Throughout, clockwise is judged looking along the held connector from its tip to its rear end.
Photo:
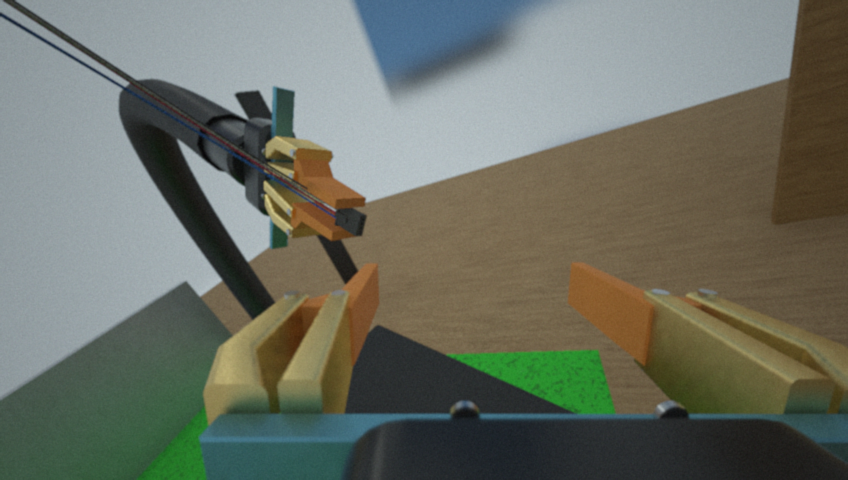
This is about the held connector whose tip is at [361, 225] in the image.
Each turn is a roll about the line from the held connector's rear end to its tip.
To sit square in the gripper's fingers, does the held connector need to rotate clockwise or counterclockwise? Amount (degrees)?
8 deg counterclockwise
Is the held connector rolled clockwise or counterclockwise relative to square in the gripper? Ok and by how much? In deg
8 deg clockwise
